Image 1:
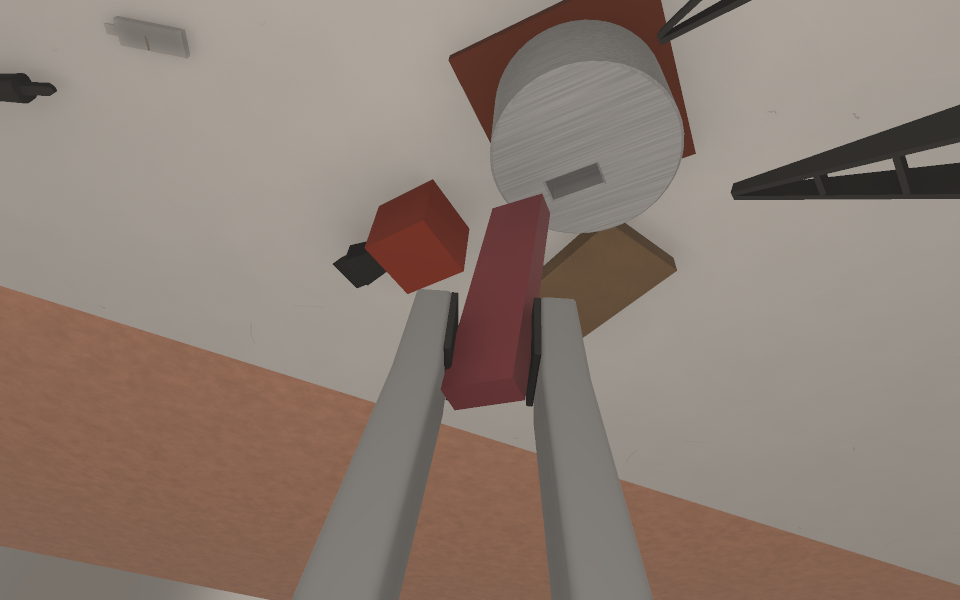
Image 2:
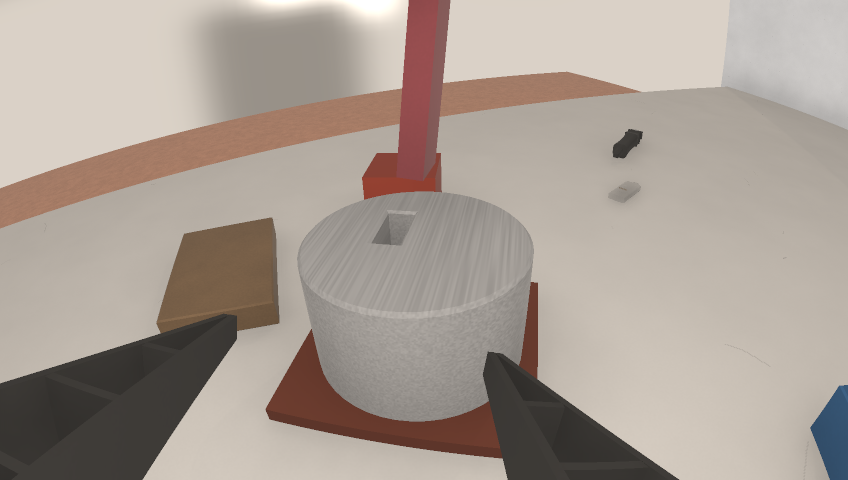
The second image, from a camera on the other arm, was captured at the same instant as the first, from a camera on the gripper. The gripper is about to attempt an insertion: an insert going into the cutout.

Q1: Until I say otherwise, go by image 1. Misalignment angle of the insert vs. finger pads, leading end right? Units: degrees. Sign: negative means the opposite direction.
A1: 6
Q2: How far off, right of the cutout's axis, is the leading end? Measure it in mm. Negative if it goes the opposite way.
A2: -18.4
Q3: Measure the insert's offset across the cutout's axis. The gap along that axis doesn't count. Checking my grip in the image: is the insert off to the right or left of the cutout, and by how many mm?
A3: Left, 18.4 mm
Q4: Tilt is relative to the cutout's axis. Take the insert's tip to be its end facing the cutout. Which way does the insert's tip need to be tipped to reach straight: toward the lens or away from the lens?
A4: Toward the lens, by 5°.
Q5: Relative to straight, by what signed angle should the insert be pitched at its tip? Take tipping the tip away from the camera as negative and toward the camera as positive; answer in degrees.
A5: +5°
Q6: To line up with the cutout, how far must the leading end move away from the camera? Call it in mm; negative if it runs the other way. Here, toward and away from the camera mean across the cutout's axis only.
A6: -3.0
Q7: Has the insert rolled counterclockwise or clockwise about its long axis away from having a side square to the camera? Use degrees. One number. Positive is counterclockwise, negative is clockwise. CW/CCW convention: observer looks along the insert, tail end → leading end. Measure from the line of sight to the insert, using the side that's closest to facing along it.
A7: 31
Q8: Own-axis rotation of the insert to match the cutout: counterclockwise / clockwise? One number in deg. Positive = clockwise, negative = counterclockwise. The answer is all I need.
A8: -1
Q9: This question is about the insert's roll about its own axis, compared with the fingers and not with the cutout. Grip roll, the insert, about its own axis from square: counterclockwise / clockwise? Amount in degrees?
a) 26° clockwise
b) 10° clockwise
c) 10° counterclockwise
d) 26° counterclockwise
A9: d
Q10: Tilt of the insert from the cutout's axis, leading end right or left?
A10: right
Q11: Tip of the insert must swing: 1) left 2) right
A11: 1
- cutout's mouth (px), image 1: (574, 183)
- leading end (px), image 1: (521, 210)
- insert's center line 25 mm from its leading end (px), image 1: (512, 253)
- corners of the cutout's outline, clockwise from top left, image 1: (545, 183), (596, 164), (604, 183), (553, 201)
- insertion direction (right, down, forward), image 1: [0.07, -0.71, 0.71]
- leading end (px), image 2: (416, 169)
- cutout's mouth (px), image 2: (393, 226)
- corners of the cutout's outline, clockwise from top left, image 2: (388, 211), (414, 212), (399, 244), (370, 241)
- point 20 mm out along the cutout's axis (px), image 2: (388, 159)
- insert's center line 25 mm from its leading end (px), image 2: (423, 88)
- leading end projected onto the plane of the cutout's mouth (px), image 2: (418, 199)
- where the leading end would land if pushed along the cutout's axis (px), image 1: (521, 194)
